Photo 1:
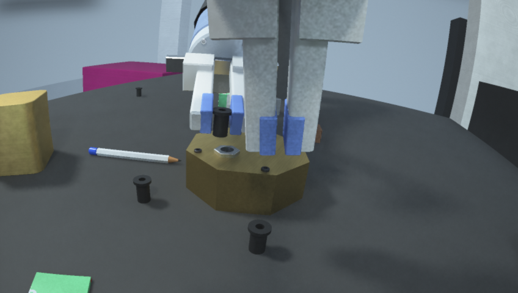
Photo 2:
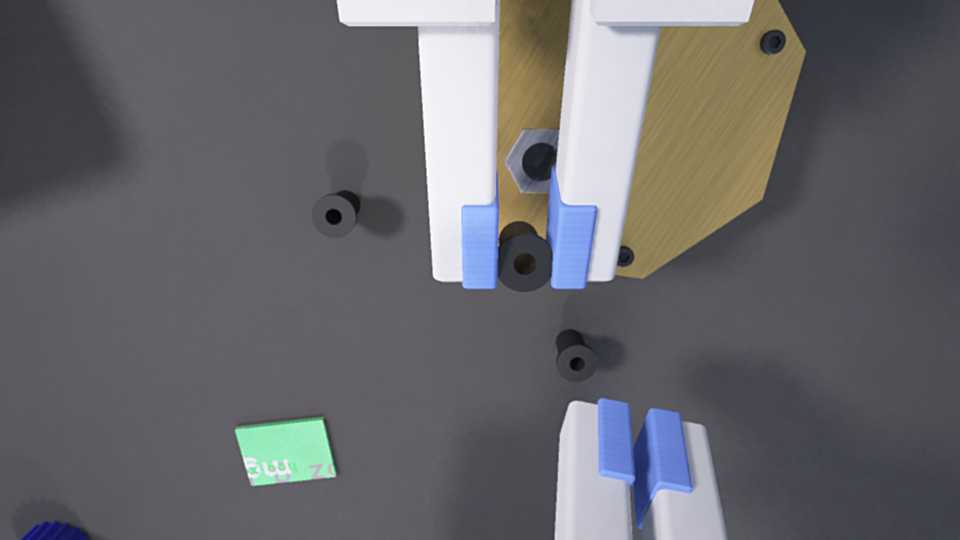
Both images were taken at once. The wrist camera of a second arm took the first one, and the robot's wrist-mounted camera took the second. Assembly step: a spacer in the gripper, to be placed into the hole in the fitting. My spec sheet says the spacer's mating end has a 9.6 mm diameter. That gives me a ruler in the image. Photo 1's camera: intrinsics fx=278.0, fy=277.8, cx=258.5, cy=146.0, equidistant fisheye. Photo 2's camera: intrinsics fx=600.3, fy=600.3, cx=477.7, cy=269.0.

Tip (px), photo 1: (219, 134)
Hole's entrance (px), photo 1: (227, 149)
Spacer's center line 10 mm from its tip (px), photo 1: (221, 119)
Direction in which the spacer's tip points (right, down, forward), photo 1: [-0.14, 0.91, 0.39]
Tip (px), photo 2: (518, 240)
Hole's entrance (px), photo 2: (541, 162)
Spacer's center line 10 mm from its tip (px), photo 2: (522, 254)
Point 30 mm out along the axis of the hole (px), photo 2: (555, 182)
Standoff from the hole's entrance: 16.3 mm
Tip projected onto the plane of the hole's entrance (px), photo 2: (514, 223)
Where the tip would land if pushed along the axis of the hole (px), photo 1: (218, 158)

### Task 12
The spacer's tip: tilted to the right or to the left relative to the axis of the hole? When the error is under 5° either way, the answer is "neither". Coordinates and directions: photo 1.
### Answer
neither

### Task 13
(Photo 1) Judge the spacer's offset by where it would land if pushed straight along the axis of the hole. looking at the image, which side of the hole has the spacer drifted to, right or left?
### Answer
left

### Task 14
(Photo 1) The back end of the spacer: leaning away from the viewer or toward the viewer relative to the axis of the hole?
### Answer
Toward

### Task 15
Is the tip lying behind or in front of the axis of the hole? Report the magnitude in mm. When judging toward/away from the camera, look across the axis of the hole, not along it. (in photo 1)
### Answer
16.5 mm in front

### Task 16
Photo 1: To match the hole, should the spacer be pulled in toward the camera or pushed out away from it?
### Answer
Pushed out

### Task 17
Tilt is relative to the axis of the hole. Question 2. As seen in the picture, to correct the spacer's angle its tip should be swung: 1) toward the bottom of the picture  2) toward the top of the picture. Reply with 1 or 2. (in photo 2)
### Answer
1

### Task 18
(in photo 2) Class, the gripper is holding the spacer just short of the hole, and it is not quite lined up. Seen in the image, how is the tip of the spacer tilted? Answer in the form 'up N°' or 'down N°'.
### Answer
up 2°
